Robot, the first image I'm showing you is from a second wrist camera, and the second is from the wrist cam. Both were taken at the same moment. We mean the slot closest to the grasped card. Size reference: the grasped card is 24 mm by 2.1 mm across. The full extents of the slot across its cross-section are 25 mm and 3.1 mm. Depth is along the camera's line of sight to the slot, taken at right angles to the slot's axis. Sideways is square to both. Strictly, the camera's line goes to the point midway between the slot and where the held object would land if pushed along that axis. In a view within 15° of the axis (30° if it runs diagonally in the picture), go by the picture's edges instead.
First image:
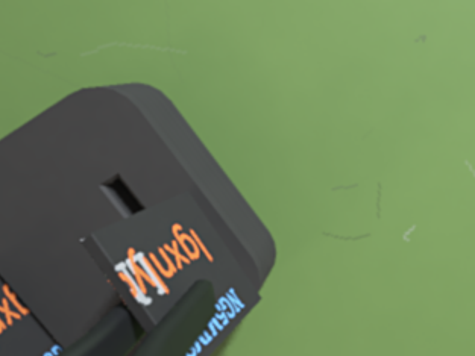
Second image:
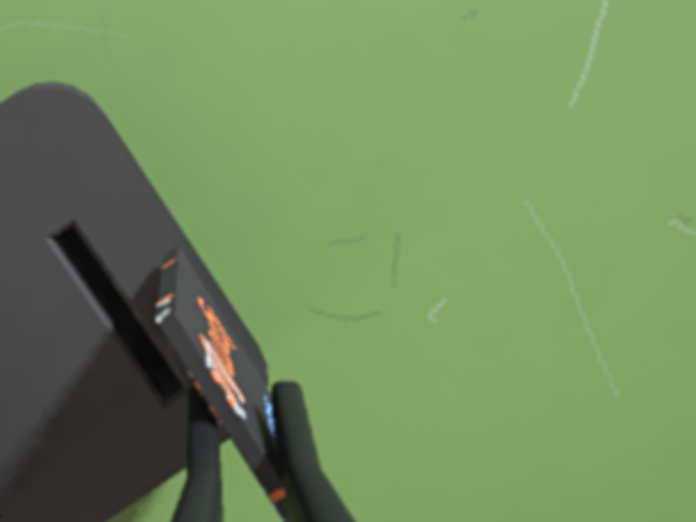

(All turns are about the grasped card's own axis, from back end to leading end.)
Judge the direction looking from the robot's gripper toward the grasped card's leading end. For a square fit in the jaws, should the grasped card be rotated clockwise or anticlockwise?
Clockwise

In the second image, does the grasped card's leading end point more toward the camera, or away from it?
Away

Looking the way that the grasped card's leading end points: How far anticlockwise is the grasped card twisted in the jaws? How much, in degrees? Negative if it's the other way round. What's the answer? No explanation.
29

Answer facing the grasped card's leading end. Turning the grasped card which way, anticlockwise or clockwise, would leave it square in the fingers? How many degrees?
29 deg anticlockwise
